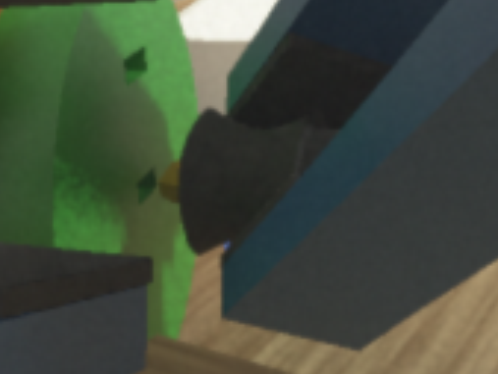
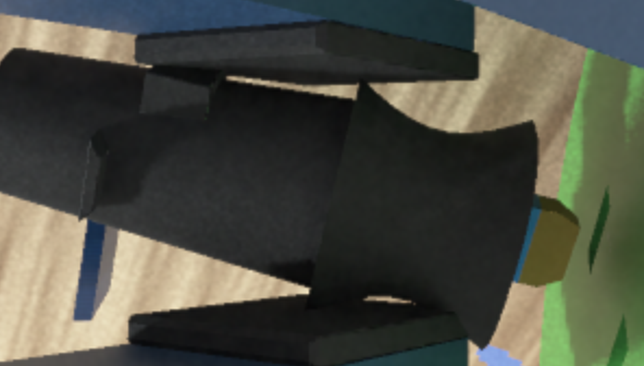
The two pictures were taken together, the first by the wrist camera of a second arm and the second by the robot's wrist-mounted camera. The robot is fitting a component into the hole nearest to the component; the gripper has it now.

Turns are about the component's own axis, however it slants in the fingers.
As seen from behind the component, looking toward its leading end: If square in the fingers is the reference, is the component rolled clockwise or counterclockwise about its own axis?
clockwise

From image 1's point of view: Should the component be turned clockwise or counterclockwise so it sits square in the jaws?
counterclockwise

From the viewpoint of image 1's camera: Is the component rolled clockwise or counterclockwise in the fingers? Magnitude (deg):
24° clockwise

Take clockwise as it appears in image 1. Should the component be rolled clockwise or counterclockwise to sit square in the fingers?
counterclockwise
